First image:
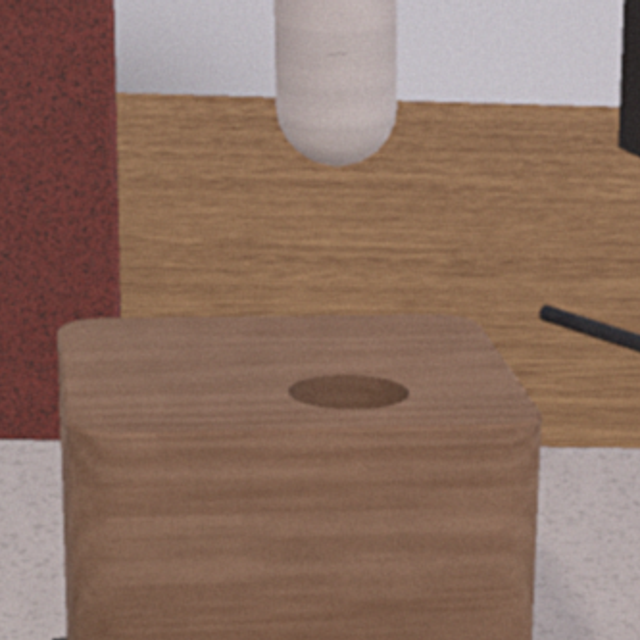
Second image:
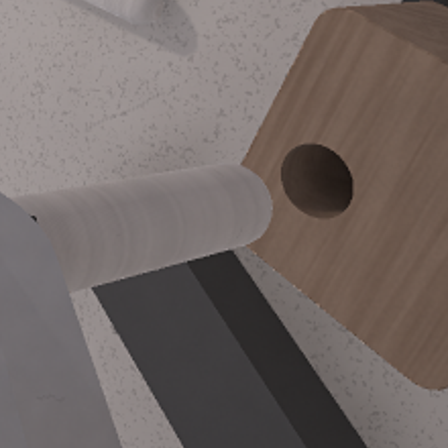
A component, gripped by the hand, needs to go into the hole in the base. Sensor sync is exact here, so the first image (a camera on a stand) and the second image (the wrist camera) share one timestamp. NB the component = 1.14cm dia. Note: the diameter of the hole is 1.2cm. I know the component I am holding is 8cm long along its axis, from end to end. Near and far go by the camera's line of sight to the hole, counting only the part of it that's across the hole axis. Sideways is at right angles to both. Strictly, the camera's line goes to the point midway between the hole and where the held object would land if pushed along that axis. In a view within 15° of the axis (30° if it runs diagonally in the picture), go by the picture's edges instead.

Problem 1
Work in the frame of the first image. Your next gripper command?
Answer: Tilt the component's rear end 3.2° away from the viewer, pivoting on its leading end. Move the component 1.4 mm to the right. Then slide it straight in.
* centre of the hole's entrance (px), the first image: (348, 391)
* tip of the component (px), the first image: (336, 162)
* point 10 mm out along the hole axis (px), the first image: (350, 293)
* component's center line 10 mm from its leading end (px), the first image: (336, 58)
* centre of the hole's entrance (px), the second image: (316, 180)
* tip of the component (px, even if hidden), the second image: (250, 199)
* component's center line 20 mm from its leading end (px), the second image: (168, 217)
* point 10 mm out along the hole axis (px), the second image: (286, 191)
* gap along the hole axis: 22.7 mm
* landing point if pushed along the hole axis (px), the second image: (322, 175)
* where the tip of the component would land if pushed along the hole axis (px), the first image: (334, 391)
